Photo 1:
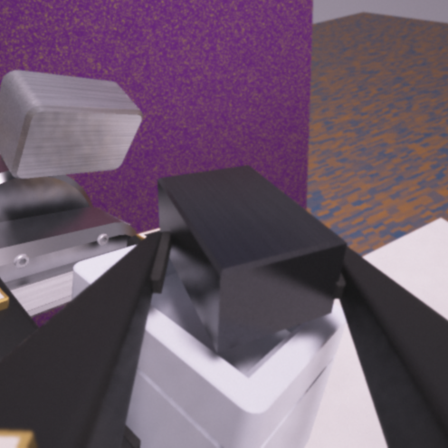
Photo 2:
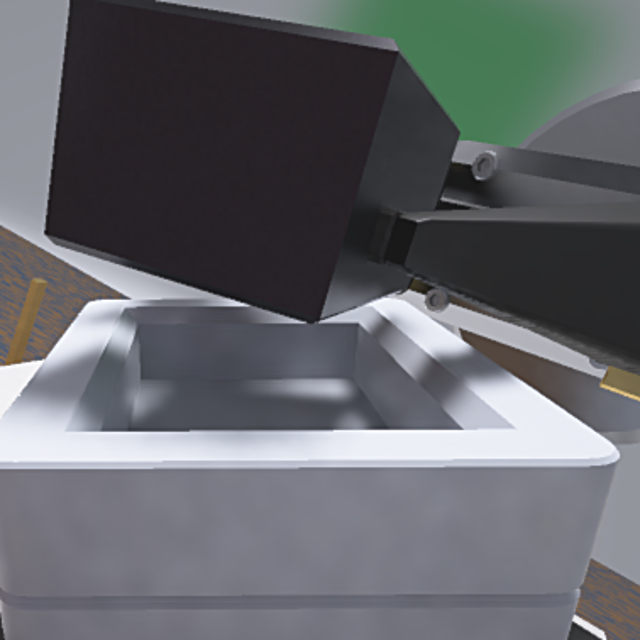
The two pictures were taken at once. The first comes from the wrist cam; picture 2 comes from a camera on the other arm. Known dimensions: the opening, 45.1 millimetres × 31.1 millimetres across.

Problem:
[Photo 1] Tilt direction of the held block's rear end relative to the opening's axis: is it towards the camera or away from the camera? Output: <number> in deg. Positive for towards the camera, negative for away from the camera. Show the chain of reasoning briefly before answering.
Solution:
If it were straight, the held block would be seen about 61° from end-on
It's seen about 51° from end-on
Its rear end leans 61 - 51 = 10° towards the camera, so its leading end points away from the camera
So: 10

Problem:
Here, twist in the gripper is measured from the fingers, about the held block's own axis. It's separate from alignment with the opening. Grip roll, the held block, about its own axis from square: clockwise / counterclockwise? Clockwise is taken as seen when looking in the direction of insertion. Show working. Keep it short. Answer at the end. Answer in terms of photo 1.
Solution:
Across its leading end, its midline runs from (186, 286) to (278, 261)
Square in the fingers, that would run from (183, 271) to (285, 275)
So it's rolled about 24° counterclockwise
So: counterclockwise

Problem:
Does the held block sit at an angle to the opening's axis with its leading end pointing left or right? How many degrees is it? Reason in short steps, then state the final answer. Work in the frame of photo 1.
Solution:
Leading end at (234, 273)
20 mm back along its center line: (238, 204)
If it were straight, that would be at (249, 199)
The difference has a component of 10.1 px left
At about 4.27 px/mm, that's 10.1 / 4.27 = 2.4 mm
Its rear end leans asin(2.4 / 20) = 7° that way, so its leading end points right
So: 7° right

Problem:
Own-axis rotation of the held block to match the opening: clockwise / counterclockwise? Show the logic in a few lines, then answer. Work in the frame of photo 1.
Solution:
Across its leading end, its midline runs from (186, 286) to (278, 261)
Matched to the opening, that would run from (199, 300) to (263, 251)
So it's rolled about 26° clockwise
So: counterclockwise

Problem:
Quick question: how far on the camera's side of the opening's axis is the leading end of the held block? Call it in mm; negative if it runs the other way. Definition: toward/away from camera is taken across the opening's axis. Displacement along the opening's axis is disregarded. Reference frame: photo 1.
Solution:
2.6

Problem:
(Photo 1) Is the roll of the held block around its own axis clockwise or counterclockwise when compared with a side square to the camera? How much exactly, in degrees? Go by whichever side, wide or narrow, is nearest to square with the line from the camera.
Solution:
28° counterclockwise

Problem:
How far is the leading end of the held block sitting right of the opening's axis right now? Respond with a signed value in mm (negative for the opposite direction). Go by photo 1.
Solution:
5.2

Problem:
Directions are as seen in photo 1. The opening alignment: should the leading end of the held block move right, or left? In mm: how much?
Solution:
5.2 mm left

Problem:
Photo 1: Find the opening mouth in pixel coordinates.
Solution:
(211, 288)

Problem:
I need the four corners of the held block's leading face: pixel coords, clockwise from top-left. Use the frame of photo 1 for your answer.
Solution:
(163, 241), (244, 224), (325, 314), (219, 351)

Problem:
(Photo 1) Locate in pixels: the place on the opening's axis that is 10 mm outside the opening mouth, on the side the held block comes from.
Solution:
(217, 255)

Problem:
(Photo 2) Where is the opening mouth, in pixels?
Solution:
(263, 350)

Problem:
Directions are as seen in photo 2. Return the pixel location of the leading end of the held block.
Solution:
(255, 272)

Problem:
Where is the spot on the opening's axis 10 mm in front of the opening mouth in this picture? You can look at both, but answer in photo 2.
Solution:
(266, 254)

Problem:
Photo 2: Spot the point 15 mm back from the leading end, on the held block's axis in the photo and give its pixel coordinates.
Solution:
(291, 125)

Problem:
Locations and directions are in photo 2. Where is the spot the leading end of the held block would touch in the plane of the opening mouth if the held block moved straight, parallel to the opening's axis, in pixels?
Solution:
(253, 337)

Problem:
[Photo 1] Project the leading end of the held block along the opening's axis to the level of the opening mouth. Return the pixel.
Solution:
(229, 298)

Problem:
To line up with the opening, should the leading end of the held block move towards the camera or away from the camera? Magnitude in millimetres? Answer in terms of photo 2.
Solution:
5.7 mm towards
